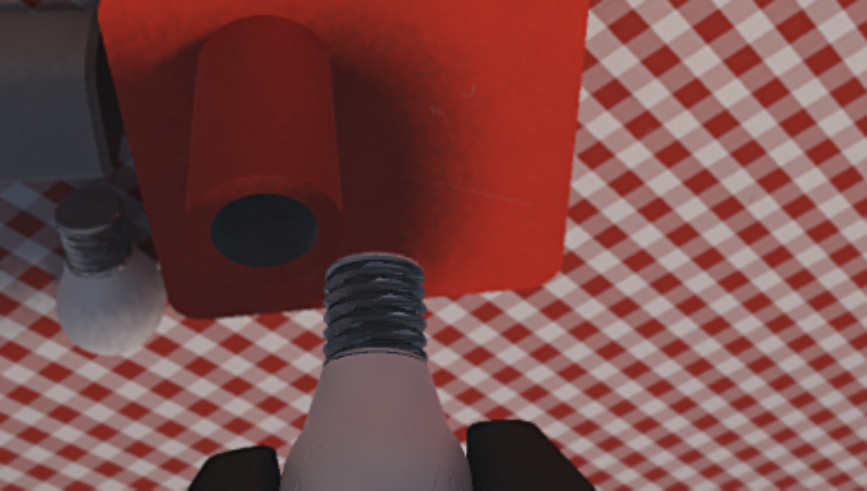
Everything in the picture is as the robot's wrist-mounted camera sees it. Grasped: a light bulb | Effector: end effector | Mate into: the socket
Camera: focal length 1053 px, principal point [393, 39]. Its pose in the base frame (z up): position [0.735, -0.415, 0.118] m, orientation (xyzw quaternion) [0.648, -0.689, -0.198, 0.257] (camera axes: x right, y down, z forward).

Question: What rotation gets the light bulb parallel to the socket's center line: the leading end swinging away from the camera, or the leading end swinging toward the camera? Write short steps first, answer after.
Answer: If it were straight, the light bulb would be seen about 50° from end-on
It's seen about 66° from end-on
Its rear end leans 66 - 50 = 16° away from the camera, so its leading end points toward the camera
So: away
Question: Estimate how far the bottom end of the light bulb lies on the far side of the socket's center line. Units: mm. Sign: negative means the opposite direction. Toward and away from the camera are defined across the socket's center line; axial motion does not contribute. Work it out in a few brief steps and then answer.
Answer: Leading end at [374, 271], socket at [264, 231]
Gap along the axis ≈ 6.7 mm
Pushed straight in, it lands at [370, 228]
Its miss has a component of 4.6 px away from the camera
Scale that way ≈ 5.6 px/mm
Offset = 4.6 / 5.6 = 0.8 mm
So: 0.8
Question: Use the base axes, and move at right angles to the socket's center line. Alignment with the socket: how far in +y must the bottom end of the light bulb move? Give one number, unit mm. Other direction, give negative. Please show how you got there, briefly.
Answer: Move right ≈ -12.9 mm, along [-0.04, -1.00, 0.00]
Move away from the camera ≈ -0.8 mm, along [-1.00, 0.04, 0.00]
y: -12.9 × -1.0 + -0.8 × 0.04 = 12.9 mm
So: 12.9
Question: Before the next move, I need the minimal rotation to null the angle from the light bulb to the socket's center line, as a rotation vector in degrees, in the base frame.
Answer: [5, 16, 0]
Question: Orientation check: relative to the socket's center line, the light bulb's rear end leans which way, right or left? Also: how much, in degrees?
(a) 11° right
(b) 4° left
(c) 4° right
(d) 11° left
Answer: b
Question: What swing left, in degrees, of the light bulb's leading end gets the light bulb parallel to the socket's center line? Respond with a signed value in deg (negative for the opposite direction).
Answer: 4
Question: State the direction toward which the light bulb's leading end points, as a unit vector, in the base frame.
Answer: [0.27, -0.08, -0.96]
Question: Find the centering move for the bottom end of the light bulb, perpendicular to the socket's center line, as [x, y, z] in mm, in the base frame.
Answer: [1.3, 12.8, 0.0]
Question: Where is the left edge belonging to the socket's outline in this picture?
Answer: [210, 235]
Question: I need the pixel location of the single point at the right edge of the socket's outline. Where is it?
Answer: [318, 227]
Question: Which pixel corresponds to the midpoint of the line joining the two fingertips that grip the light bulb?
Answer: [373, 456]
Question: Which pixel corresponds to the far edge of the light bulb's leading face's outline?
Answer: [374, 291]
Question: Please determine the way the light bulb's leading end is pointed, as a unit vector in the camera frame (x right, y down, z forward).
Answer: [-0.02, -0.80, 0.60]
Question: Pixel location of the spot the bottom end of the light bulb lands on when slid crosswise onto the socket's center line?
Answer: [264, 274]
